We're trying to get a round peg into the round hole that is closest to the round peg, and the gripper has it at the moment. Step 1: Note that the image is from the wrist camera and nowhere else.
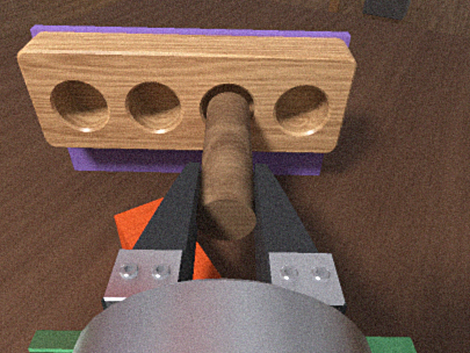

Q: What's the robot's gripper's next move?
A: It's lined up and straight, so guide it straight in.
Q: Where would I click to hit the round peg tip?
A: [228, 111]
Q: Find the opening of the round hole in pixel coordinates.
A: [228, 110]
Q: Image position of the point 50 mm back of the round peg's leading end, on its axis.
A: [227, 171]
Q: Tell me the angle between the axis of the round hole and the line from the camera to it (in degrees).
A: 30°
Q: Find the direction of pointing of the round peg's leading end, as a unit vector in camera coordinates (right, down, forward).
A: [0.01, -0.66, 0.75]
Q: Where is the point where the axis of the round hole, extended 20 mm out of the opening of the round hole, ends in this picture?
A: [227, 131]
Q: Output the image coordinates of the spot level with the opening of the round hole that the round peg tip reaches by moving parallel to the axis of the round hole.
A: [228, 110]
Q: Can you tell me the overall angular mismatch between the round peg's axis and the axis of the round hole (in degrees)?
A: 0°
